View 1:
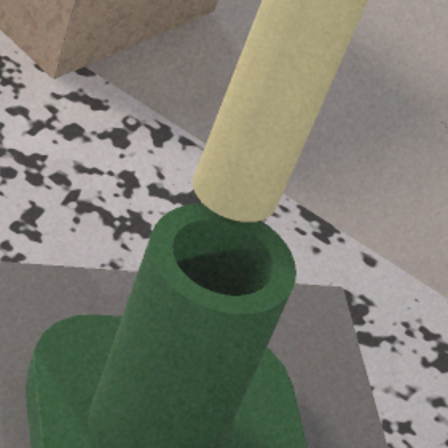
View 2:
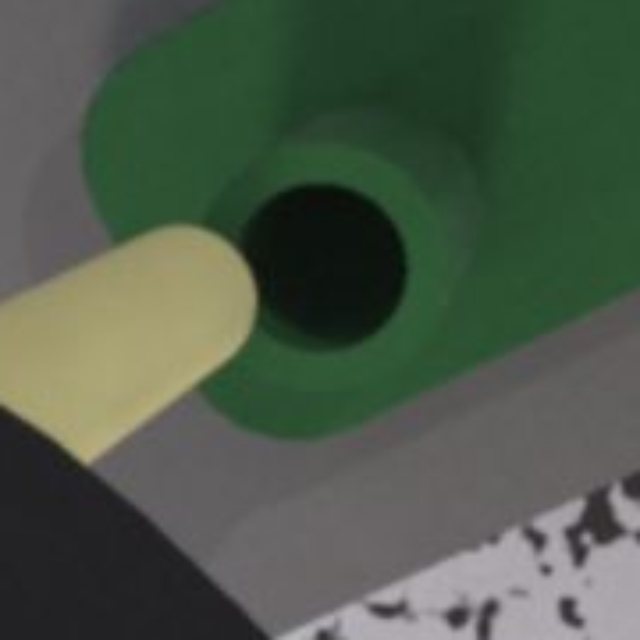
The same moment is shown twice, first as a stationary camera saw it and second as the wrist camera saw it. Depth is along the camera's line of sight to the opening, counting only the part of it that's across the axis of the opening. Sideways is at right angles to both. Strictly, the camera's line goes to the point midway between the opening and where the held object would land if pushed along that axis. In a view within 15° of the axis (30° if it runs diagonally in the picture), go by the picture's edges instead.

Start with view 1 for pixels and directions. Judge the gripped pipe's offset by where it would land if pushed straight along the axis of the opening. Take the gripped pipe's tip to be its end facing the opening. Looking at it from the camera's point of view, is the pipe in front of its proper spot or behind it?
behind
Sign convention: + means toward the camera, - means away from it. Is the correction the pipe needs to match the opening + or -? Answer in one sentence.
The correction is +.
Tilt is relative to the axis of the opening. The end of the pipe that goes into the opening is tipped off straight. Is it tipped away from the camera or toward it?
toward
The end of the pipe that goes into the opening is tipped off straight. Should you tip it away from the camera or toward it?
away
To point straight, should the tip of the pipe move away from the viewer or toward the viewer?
away
